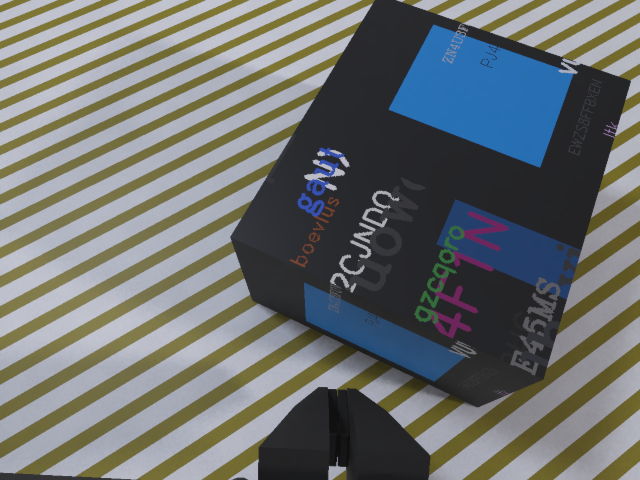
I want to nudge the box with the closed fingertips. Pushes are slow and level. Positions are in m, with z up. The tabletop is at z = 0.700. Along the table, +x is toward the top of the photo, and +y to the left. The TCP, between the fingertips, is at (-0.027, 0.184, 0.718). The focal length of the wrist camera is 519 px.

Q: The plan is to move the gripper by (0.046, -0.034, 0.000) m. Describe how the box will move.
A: It slides, and turns counterclockwise by about 15° (seen from above).

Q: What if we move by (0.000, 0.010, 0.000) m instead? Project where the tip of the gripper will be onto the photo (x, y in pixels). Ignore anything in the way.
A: (298, 402)
